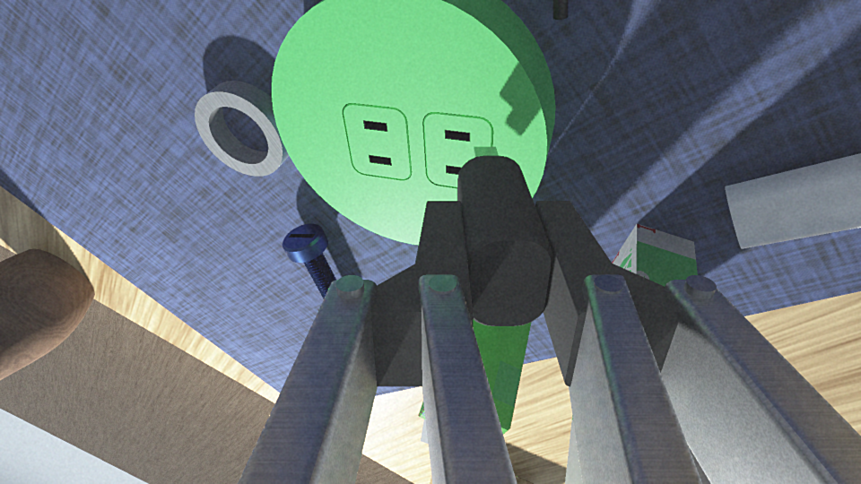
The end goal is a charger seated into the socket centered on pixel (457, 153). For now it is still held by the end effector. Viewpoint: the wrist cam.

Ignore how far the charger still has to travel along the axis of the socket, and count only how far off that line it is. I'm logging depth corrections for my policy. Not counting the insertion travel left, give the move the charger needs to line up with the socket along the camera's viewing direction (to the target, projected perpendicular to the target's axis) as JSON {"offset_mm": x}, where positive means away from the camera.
{"offset_mm": 3.9}
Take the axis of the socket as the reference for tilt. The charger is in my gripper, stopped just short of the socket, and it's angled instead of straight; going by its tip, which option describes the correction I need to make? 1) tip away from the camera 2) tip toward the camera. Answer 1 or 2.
2
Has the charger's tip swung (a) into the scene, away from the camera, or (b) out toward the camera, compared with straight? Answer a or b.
a
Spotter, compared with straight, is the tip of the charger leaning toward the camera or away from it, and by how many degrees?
Away from the camera, 16°
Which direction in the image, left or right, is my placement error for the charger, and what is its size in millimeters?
Right, 8.8 mm
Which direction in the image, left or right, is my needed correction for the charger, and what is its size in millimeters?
Left, 8.8 mm
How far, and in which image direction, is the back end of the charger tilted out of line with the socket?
13° to the right
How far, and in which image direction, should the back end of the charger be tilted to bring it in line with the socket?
13° to the left
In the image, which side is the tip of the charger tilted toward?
Left
